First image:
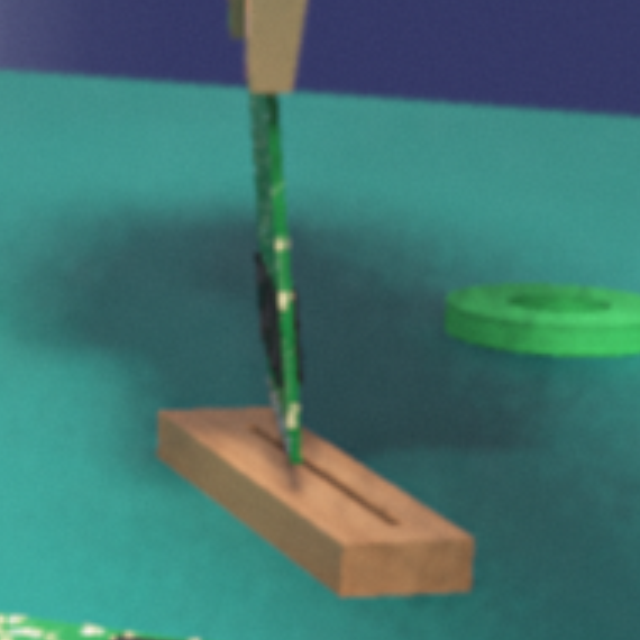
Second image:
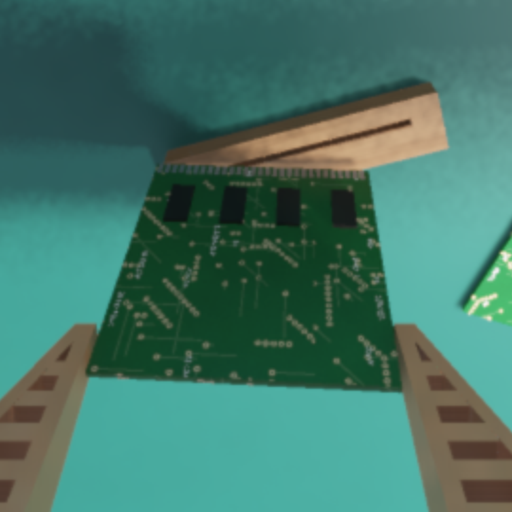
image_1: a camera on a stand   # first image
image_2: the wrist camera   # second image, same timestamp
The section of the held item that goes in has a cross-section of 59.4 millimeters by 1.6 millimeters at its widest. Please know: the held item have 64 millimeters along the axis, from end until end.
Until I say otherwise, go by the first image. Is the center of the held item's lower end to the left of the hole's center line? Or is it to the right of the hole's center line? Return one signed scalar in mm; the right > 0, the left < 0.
-5.3
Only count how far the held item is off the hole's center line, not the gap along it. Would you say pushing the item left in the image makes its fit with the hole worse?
Yes
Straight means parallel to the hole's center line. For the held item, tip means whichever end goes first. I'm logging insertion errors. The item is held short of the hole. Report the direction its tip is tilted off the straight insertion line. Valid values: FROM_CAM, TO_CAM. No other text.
TO_CAM
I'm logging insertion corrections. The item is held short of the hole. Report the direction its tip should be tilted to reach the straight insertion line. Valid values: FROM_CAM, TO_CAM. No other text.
FROM_CAM
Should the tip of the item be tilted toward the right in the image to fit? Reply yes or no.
no
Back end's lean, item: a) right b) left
b
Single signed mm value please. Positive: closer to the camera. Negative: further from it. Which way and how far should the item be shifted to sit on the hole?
12.3
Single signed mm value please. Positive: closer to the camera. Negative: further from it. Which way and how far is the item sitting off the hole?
-12.3
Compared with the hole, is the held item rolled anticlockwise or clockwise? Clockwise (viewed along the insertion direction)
clockwise
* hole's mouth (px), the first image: (320, 471)
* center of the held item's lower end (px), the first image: (285, 427)
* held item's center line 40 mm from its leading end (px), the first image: (266, 152)
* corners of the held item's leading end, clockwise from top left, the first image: (269, 396), (280, 395), (302, 463), (290, 464)
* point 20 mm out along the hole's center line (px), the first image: (327, 332)
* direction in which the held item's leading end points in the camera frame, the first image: [0.08, 0.98, 0.17]
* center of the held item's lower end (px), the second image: (262, 168)
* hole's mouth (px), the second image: (306, 149)
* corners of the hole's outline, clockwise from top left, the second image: (207, 171), (407, 120), (409, 126), (210, 176)
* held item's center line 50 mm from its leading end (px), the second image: (247, 320)
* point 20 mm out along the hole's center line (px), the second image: (311, 189)
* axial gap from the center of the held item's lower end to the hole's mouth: 3.3 mm
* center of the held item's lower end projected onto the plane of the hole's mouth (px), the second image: (262, 162)
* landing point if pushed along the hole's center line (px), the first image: (284, 449)
